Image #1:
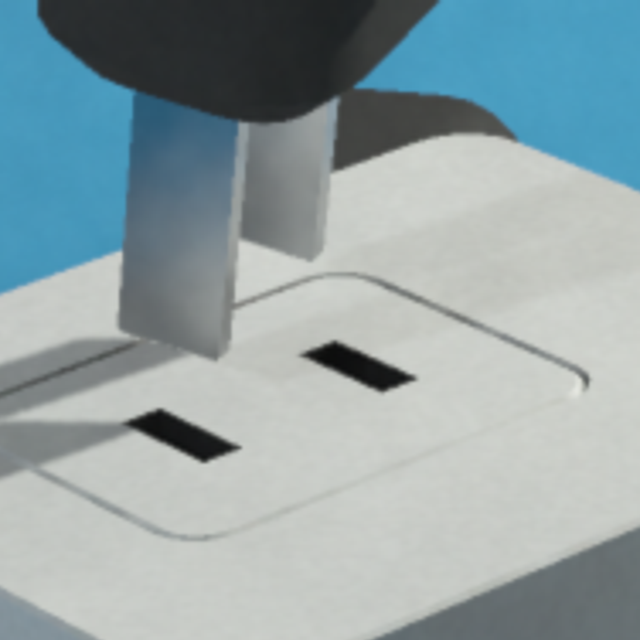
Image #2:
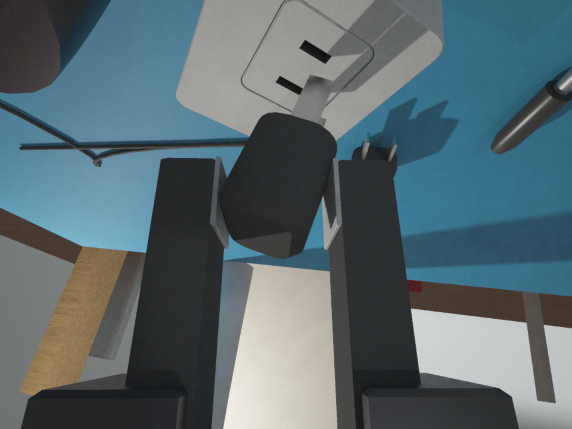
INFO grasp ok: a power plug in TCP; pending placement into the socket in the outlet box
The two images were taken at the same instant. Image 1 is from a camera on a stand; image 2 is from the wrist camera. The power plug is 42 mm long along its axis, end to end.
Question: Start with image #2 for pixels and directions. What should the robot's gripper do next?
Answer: Swing the power plug's tail end 11° right and 3° away from the camera, pivoting on its tip. Turn it 27° clockwise, as seen from its tail end. Shift the power plug 5.6 mm left and 5.3 mm toward the camera. Then push it straight in.
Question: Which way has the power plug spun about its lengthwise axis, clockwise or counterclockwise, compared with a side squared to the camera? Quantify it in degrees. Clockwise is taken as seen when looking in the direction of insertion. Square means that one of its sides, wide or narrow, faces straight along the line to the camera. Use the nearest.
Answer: Counterclockwise, 11°
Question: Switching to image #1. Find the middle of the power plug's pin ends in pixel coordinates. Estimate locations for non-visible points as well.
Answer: (221, 294)
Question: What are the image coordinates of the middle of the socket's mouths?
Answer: (270, 400)
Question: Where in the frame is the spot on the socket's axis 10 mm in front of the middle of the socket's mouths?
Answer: (258, 234)
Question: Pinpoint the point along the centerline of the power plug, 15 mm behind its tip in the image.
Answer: (241, 60)
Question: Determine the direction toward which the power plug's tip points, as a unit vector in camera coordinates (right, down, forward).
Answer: [-0.11, 0.76, 0.64]
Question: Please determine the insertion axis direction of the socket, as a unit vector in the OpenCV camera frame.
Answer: [0.04, 0.84, 0.54]
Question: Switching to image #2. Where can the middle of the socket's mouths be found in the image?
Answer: (301, 70)
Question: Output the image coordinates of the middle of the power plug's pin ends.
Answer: (318, 99)
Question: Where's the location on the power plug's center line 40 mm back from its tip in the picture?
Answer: (262, 227)
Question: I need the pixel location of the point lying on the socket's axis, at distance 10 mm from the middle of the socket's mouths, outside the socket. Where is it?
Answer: (296, 99)
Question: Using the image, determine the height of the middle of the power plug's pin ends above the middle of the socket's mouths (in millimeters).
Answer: 3.4 mm
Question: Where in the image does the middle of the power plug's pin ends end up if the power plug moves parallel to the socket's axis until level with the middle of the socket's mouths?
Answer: (320, 89)
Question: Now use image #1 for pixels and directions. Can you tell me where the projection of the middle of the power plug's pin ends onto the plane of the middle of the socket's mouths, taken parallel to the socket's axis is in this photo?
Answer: (225, 349)
